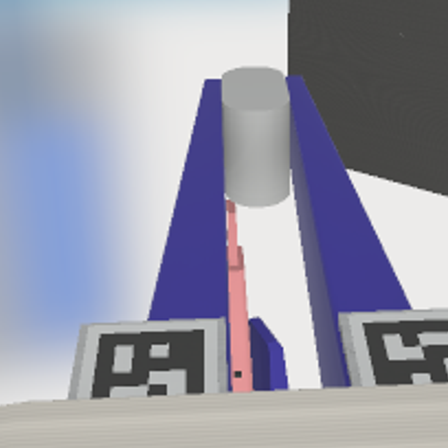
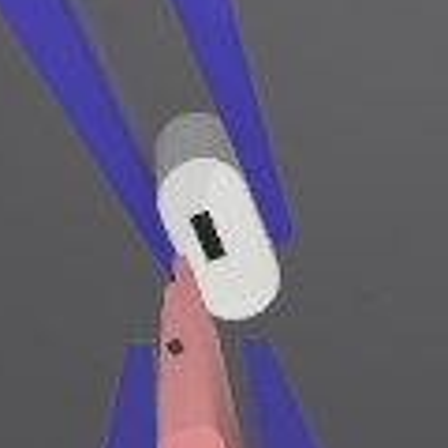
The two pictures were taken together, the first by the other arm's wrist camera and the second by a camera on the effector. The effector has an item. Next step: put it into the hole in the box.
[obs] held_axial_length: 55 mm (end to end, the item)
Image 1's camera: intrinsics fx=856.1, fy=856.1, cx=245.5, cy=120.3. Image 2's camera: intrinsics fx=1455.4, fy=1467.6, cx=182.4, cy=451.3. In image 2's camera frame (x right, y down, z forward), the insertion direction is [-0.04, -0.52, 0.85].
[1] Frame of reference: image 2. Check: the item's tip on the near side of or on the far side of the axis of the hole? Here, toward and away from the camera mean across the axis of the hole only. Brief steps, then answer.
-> Image 2: tip at (187, 275), hole at (208, 236)
Image 1: tip at (231, 206), hole at (250, 182)
Let g be the gap along the axis, d the offset away from image 2's camera, and s the offset to the right in image 2
s ≈ -3.4 mm
In image 2 it looks 4.7 mm out along the axis: 0.39 g + 0.92 d + 0.02 s = 4.7
In image 1 it looks 4.6 mm out along the axis: 0.9 g - 0.42 d - 0.13 s = 4.6
Solving: g = 5.9 mm, d = 2.7 mm
=> far side
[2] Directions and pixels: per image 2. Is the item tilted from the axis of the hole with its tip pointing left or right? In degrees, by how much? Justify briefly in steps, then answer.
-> Tip at (187, 275)
30 mm back along its center line: (198, 381)
If it were straight, that would be at (198, 381)
The difference has a component of 0.0 px left
At about 8.46 px/mm, that's 0.0 / 8.46 = 0.0 mm
Its back end leans asin(0.0 / 30) = 0° that way
=> 0 degrees
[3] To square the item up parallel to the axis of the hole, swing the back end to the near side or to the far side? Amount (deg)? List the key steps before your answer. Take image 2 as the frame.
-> Tip at (187, 275)
30 mm back along its center line: (198, 381)
If it were straight, that would be at (198, 381)
The difference has a component of 0.0 px to the far side
At about 7.48 px/mm, that's 0.0 / 7.48 = 0.0 mm
Its back end leans asin(0.0 / 30) = 0° that way
=> 0 degrees
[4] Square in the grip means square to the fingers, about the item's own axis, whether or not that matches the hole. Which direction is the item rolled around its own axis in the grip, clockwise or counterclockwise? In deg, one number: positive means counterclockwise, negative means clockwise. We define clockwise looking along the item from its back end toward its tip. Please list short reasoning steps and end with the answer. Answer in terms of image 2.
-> Across its tip, its midline runs from (181, 277) to (193, 272)
Square in the fingers, that would run from (181, 275) to (194, 274)
So it's rolled about 20° counterclockwise
=> 20
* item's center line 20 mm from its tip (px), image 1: (234, 291)
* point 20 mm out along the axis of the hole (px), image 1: (252, 270)
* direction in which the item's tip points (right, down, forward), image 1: [-0.02, -0.93, -0.38]
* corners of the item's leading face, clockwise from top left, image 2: (173, 257), (185, 253), (201, 292), (189, 296)
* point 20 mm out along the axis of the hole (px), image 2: (216, 299)
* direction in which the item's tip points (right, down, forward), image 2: [-0.04, -0.52, 0.85]
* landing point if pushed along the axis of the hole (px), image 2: (186, 257)
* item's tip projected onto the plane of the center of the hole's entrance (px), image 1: (230, 179)
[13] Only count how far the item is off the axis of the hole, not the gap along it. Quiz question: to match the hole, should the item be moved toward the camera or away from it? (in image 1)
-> Toward it
